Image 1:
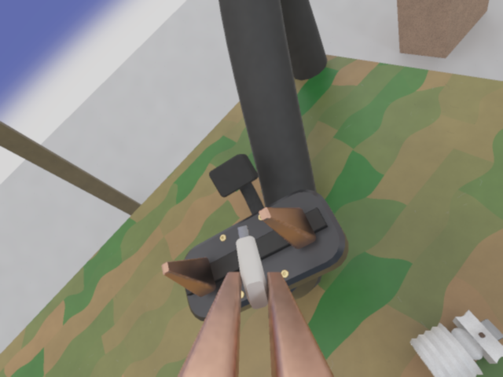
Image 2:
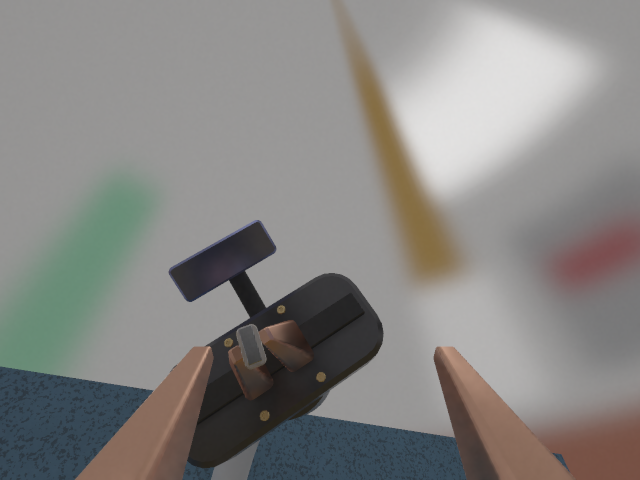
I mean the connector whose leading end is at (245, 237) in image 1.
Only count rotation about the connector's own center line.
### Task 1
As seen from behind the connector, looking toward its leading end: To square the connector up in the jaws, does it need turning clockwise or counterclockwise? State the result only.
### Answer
clockwise
